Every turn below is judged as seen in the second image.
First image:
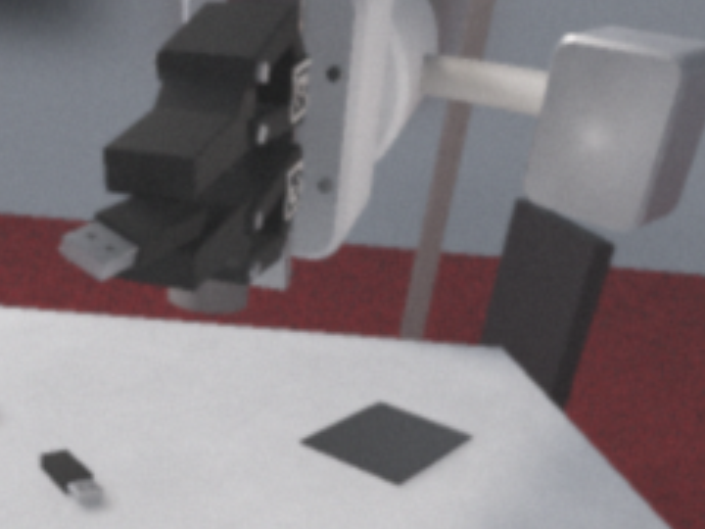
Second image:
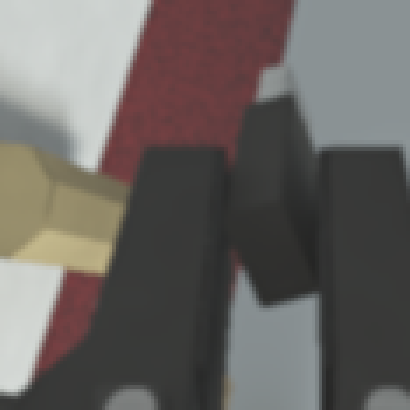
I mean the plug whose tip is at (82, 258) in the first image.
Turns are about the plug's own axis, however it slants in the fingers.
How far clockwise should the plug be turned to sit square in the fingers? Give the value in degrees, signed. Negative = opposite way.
20

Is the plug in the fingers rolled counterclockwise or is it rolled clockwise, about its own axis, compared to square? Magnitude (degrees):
20° counterclockwise
